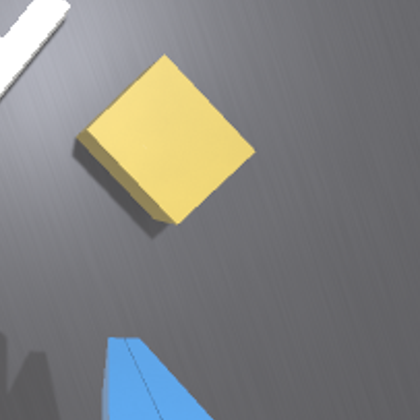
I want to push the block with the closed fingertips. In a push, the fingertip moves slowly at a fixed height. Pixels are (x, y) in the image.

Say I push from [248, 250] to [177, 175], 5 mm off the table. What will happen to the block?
It slides along with almost no turn.
